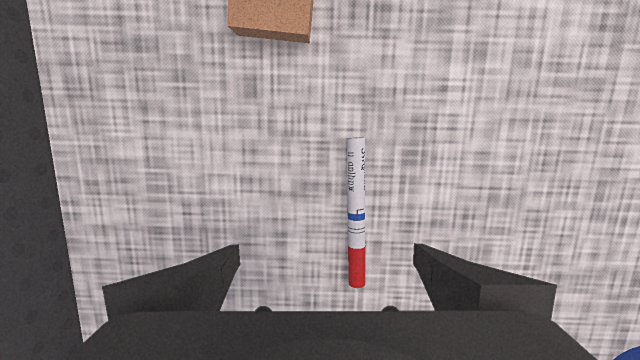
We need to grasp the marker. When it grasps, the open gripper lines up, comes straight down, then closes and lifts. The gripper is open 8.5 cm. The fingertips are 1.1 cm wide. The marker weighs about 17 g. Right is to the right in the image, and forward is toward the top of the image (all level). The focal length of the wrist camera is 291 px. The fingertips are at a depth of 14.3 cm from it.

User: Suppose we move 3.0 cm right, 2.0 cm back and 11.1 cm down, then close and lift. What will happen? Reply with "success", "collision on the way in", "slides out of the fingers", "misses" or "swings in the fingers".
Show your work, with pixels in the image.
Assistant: Open fingertips: (311, 218) and (408, 217)
Their height above the table: 2.1 cm
Way in: clear.
Between the pads: nothing. They close 0.5 cm short of it.
Answer: misses

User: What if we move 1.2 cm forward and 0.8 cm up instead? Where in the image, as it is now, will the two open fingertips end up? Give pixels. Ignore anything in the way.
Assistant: (233, 237) and (420, 236)

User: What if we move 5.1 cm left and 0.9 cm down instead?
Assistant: (147, 245) and (308, 244)

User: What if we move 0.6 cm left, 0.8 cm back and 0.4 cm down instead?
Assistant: (230, 264) and (397, 263)

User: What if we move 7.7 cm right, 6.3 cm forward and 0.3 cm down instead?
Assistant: (401, 124) and (592, 122)
